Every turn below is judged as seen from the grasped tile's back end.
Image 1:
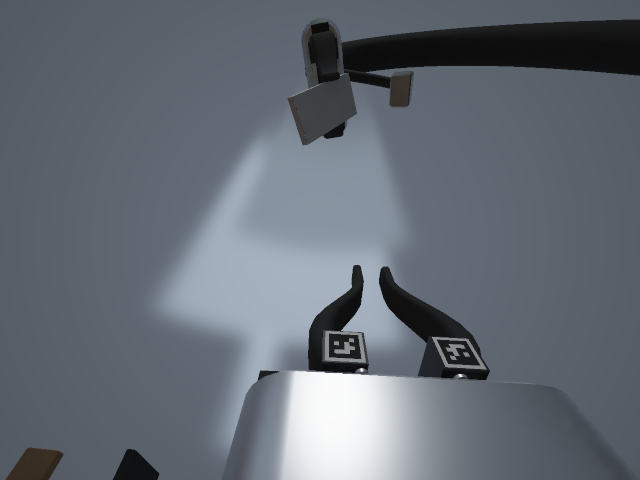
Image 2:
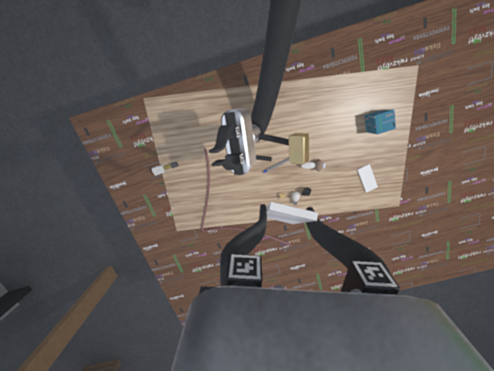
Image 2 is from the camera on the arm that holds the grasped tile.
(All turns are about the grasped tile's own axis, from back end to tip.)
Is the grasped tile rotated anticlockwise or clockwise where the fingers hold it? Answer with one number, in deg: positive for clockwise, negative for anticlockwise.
10
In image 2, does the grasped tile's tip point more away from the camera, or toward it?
Away
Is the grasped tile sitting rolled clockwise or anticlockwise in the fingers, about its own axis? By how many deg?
Clockwise, 10 degrees
